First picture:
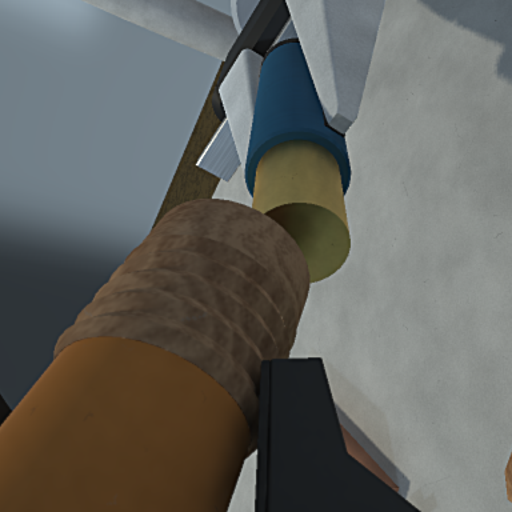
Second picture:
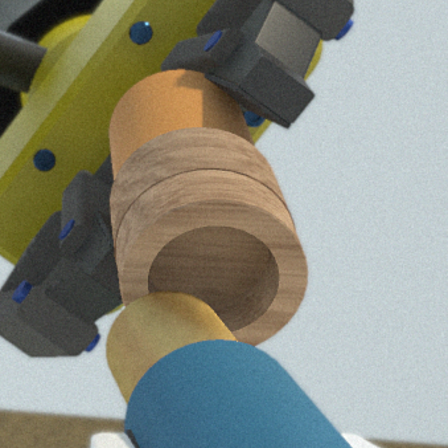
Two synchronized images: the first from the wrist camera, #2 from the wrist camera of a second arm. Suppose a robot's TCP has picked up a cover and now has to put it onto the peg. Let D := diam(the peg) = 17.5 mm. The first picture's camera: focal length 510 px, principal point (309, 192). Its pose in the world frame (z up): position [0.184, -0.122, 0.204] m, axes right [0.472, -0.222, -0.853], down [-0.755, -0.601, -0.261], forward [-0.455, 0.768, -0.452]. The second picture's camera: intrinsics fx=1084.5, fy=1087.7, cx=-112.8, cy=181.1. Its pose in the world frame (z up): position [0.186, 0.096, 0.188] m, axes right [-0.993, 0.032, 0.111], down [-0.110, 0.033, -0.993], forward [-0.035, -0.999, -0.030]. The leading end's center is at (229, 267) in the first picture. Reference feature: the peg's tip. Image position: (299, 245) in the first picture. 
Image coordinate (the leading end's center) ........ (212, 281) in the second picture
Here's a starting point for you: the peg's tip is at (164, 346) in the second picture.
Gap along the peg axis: 4 mm
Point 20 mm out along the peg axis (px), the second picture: (134, 297)
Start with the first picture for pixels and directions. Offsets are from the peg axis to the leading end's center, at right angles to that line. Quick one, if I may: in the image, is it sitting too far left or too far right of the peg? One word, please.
left
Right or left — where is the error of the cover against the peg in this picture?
Left
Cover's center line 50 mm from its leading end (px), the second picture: (178, 141)
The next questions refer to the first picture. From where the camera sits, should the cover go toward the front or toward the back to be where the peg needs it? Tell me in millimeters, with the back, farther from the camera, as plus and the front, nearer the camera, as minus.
-2 mm
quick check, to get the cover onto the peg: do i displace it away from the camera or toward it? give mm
toward the camera, 2 mm
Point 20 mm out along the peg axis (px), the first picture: (300, 336)
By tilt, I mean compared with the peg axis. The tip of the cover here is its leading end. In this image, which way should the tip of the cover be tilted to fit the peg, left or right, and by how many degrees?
Left, 14 degrees
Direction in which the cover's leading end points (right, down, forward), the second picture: [-0.13, 0.45, -0.89]
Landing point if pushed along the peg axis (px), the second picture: (220, 291)
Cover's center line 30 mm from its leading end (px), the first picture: (137, 434)
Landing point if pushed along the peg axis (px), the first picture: (232, 252)
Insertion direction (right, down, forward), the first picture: [-0.03, -0.53, 0.85]
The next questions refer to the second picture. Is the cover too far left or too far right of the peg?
right
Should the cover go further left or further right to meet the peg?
left
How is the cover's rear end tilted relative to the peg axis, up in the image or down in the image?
Up
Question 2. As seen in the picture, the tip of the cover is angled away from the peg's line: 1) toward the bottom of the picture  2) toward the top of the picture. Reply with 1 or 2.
1
